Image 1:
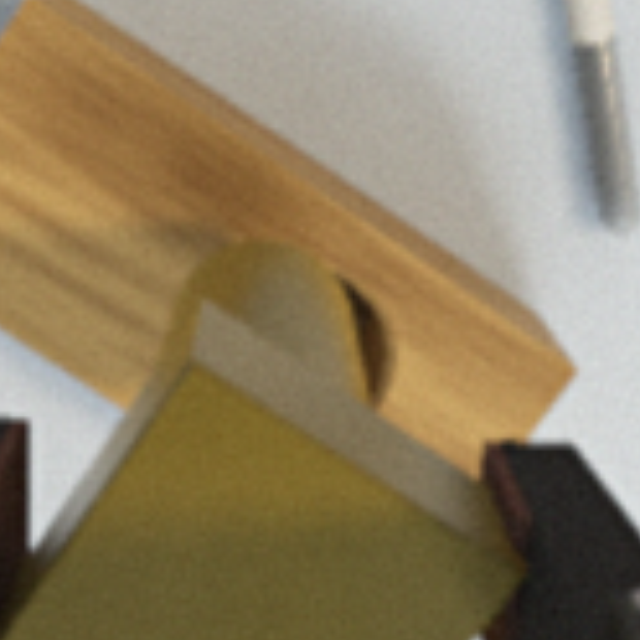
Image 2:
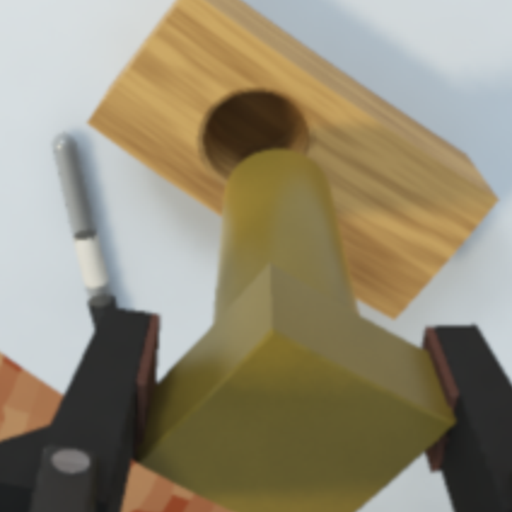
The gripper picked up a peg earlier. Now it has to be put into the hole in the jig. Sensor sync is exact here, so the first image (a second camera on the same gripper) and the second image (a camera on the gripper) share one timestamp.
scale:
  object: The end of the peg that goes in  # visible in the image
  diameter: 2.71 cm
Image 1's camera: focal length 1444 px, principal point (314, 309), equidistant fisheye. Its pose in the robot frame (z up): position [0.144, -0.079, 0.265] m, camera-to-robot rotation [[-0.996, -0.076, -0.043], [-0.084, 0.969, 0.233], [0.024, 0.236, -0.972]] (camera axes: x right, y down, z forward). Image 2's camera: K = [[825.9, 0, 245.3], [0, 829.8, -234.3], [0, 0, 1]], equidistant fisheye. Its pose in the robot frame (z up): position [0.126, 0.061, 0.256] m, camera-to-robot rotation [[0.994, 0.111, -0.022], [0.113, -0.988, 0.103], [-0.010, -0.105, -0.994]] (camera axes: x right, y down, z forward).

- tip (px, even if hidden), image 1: (261, 325)
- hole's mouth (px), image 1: (297, 356)
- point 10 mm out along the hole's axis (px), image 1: (298, 373)
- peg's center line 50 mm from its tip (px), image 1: (257, 431)
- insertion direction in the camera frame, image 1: [-0.02, -0.24, 0.97]
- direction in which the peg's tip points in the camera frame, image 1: [-0.02, -0.24, 0.97]
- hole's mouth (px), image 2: (256, 142)
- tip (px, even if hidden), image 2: (277, 194)
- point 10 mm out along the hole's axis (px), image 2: (256, 155)
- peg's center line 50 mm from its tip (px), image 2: (283, 289)
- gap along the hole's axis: 15.3 mm
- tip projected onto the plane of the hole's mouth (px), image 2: (276, 172)
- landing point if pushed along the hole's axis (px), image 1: (263, 302)

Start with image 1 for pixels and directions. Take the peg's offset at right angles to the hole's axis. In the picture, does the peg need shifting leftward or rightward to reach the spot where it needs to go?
It needs shifting rightward.

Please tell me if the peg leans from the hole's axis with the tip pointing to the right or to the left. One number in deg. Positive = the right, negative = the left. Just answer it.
0

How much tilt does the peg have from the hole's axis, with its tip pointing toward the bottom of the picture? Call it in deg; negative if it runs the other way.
0

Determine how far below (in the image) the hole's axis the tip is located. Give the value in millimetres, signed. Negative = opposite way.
-9.0

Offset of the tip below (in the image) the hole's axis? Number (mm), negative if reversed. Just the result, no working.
-9.0
